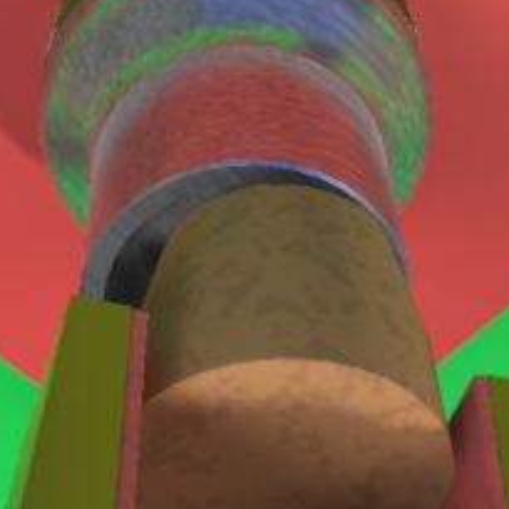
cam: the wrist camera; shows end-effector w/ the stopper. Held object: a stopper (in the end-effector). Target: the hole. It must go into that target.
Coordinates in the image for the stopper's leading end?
(277, 272)
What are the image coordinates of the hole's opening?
(247, 305)
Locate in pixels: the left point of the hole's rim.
(103, 316)
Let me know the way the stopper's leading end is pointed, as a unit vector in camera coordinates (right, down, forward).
[-0.08, -0.62, 0.78]
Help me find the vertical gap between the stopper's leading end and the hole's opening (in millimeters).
3.9
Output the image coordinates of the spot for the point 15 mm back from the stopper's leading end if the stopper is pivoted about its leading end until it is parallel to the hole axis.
(285, 370)
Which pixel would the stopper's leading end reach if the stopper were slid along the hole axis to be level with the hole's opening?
(275, 249)
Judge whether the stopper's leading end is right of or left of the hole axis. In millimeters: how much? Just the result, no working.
3.1 mm right
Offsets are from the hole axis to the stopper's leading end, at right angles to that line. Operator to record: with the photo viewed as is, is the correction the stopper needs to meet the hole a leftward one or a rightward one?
Leftward
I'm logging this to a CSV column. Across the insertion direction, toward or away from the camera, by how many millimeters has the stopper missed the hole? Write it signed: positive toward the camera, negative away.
6.3
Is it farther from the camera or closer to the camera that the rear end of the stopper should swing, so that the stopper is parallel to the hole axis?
closer
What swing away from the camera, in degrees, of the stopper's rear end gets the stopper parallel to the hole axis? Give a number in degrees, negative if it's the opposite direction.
-11
